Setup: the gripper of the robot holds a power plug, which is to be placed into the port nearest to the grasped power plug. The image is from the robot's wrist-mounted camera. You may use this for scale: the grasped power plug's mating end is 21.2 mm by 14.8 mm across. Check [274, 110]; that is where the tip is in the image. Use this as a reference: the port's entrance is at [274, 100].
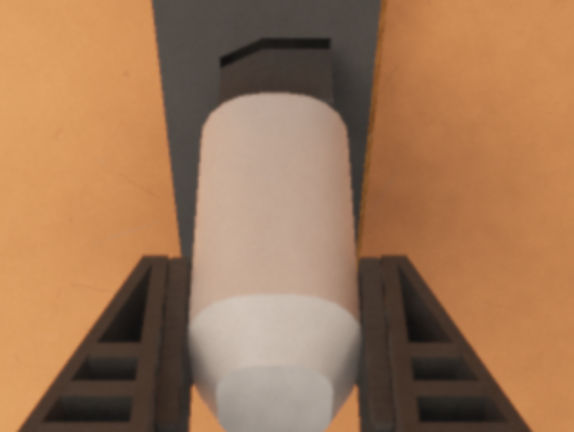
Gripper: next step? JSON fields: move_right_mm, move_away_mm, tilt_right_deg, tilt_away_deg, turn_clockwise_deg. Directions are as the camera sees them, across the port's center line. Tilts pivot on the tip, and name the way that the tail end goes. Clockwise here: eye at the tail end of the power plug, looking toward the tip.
{"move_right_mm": 0.0, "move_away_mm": -0.2, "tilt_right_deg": 0, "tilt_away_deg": 0, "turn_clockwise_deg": 0}
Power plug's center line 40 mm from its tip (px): [274, 336]
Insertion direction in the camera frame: [0.00, -0.78, 0.62]
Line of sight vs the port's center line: 40 degrees
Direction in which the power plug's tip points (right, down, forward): [0.00, -0.78, 0.62]
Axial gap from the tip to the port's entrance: 1.8 mm
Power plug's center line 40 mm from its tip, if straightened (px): [274, 337]
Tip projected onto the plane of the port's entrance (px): [274, 101]
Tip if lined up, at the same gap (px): [274, 109]
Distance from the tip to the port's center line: 0.2 mm
